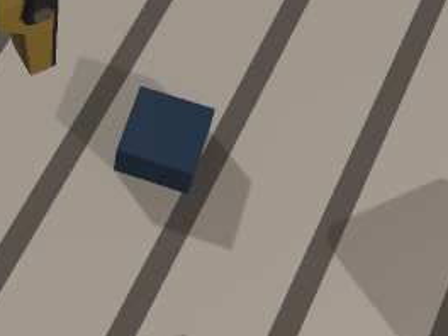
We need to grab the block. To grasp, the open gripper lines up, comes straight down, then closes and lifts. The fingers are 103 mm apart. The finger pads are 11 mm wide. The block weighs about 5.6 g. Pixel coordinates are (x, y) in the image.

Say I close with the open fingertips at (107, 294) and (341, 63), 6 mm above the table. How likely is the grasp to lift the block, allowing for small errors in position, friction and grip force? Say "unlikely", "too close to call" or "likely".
unlikely
